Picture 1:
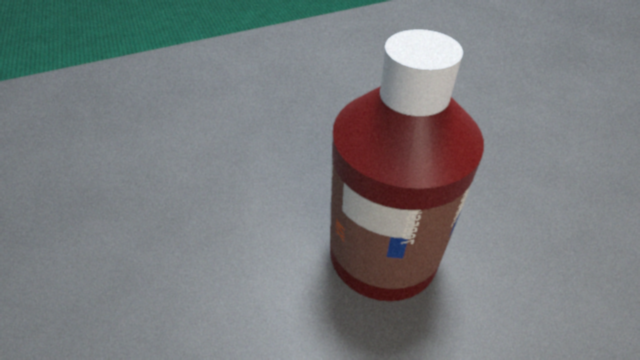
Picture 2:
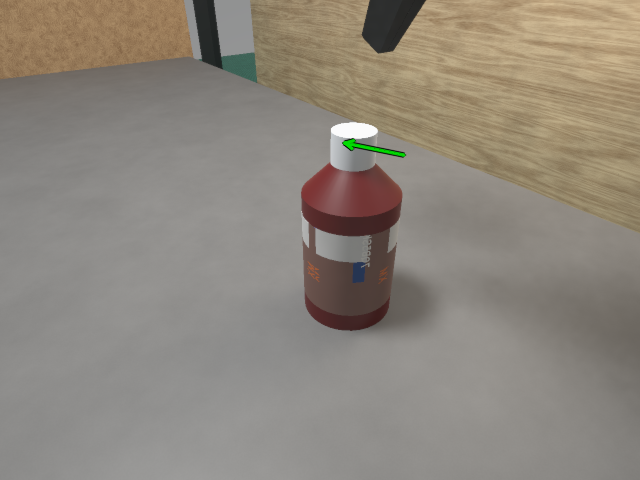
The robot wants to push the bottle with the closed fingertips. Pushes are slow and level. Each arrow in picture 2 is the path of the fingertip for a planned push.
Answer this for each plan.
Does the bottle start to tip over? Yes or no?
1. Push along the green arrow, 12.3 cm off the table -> Yes
